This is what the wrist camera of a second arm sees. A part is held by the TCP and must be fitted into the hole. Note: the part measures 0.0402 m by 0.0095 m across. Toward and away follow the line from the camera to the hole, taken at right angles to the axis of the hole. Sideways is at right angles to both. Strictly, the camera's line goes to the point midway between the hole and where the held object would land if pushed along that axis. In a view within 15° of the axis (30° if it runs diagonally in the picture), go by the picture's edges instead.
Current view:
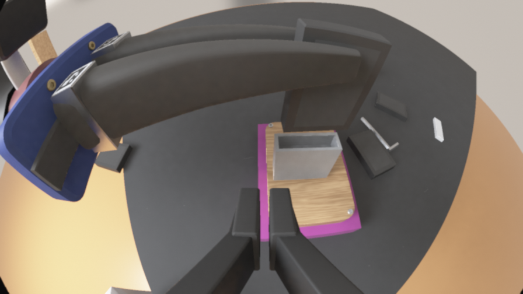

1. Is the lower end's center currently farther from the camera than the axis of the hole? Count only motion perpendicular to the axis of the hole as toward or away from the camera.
No
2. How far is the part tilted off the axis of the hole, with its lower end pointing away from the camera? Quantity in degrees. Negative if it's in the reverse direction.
1
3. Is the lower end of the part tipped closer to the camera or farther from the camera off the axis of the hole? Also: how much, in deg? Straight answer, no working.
Farther, 1 deg
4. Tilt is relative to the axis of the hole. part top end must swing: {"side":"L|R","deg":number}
{"side":"L","deg":4}
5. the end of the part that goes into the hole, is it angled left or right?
left
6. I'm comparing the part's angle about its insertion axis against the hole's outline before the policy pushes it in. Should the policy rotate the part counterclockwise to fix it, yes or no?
No.
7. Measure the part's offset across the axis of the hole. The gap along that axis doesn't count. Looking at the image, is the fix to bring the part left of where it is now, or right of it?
The fix is to bring it left.
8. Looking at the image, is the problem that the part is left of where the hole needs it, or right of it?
It's right of it.
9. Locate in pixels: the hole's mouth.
(308, 141)
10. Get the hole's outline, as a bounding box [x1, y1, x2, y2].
[278, 135, 338, 148]
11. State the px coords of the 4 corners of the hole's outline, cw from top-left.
(278, 136), (334, 135), (338, 146), (279, 148)
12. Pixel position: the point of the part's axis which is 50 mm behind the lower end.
(344, 47)
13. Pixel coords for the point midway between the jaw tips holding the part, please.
(348, 57)
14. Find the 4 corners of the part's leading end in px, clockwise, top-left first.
(281, 121), (341, 119), (345, 129), (284, 132)
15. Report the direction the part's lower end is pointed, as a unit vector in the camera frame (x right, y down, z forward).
[-0.06, 0.57, 0.82]
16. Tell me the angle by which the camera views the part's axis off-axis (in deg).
45 deg
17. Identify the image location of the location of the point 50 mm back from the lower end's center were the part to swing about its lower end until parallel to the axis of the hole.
(335, 43)
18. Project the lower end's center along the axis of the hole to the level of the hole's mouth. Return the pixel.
(309, 145)
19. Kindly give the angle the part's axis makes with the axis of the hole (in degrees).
4 deg
